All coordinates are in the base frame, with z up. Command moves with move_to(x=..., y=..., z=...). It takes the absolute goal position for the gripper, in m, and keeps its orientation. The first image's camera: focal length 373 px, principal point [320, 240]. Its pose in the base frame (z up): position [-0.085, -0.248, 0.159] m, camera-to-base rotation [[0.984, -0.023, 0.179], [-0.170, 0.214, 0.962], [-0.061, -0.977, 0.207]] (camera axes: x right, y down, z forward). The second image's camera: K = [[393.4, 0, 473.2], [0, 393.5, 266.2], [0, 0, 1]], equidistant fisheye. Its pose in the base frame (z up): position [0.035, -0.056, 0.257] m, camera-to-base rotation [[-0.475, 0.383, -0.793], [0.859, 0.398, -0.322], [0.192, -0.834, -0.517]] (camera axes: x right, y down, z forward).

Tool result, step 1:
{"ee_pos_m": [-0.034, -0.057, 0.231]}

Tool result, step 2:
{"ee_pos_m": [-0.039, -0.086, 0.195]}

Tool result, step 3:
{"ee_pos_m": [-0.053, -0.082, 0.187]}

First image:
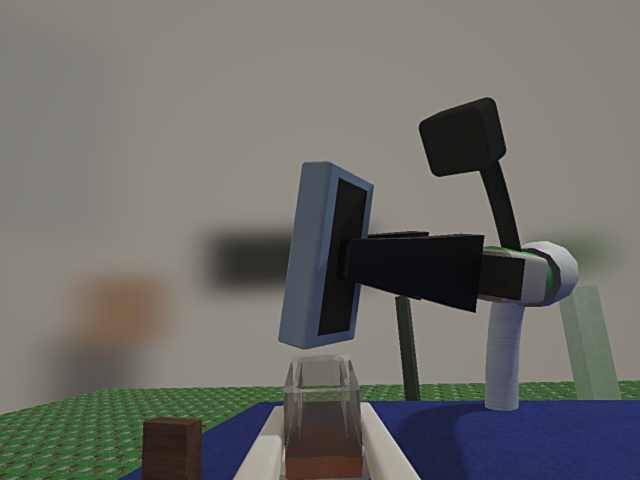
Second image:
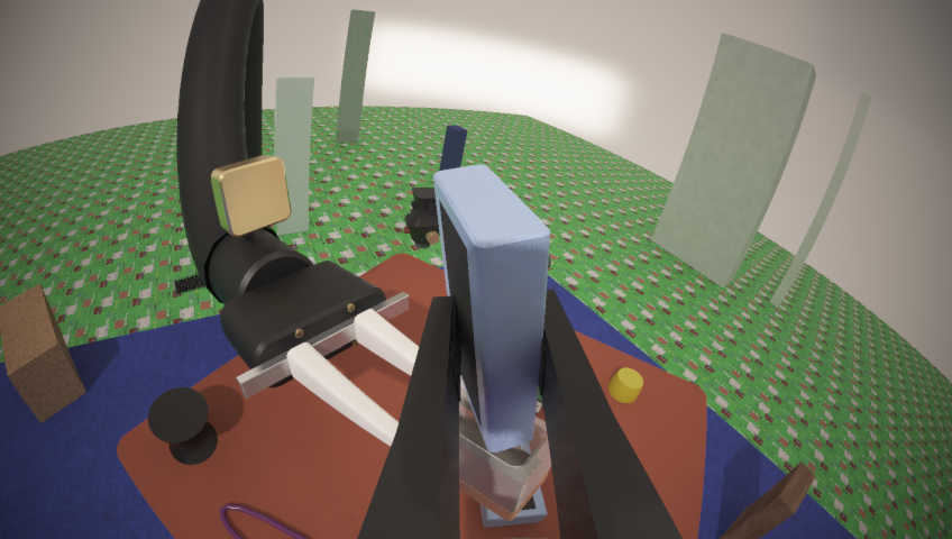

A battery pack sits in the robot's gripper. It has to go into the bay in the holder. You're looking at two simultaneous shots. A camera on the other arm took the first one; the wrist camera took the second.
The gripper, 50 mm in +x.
move_to(x=-0.003, y=-0.082, z=0.187)
